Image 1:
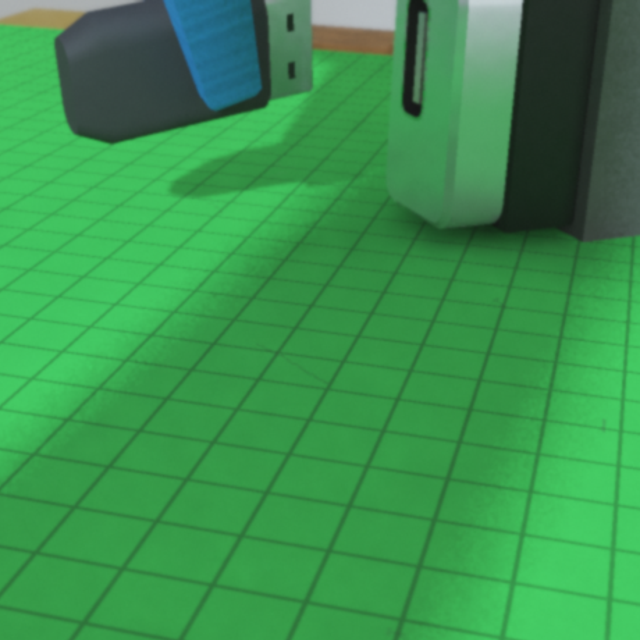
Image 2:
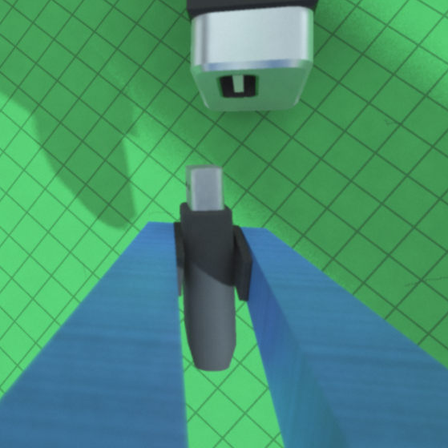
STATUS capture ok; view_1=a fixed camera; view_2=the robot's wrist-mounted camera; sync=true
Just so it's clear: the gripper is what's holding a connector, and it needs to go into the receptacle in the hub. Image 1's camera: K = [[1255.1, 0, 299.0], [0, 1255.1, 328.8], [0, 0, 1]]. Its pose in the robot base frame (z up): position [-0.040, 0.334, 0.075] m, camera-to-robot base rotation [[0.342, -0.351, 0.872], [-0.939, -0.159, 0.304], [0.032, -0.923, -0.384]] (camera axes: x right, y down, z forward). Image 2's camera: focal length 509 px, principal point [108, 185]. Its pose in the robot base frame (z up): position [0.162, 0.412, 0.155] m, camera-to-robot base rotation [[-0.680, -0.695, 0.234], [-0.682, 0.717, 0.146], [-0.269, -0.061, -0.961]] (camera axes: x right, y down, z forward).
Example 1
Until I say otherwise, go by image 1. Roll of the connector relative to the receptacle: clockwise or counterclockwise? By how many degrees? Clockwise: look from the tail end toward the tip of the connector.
10° clockwise

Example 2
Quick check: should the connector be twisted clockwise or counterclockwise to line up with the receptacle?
counterclockwise

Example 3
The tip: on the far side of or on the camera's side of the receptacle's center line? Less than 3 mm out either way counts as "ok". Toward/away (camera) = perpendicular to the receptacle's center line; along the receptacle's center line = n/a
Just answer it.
far side

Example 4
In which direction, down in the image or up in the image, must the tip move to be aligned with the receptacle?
down

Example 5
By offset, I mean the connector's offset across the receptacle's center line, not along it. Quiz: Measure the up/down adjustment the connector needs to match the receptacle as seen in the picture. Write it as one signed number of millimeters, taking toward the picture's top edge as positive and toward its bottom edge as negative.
-5 mm

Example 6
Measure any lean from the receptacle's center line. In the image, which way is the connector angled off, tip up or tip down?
Tip up

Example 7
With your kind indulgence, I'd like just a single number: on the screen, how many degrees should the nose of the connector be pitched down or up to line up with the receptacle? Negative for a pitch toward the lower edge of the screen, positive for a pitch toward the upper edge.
-9°
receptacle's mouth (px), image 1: [415, 58]
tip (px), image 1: [303, 35]
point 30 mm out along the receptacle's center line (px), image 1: [263, 65]
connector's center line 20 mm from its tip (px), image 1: [202, 57]
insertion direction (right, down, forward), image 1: [0.92, -0.13, 0.38]
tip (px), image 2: [202, 166]
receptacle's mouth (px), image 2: [238, 87]
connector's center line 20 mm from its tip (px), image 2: [205, 251]
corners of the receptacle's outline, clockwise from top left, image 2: [218, 75], [256, 74], [255, 96], [223, 97]
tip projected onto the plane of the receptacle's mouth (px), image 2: [204, 84]
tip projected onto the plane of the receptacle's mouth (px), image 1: [397, 31]

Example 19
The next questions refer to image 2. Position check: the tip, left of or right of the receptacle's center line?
left

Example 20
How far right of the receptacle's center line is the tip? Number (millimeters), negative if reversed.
-8
